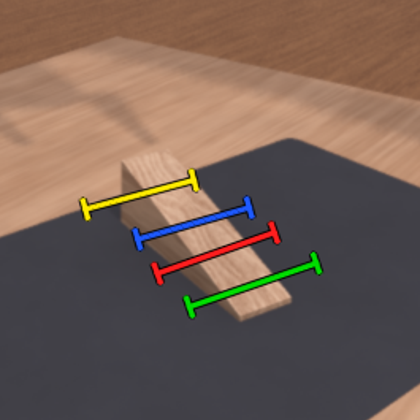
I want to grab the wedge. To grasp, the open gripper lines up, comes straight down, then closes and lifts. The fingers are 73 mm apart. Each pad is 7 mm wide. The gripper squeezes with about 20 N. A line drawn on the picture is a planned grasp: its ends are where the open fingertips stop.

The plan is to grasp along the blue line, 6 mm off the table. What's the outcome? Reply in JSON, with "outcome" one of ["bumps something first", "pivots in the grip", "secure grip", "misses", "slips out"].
{"outcome": "secure grip"}
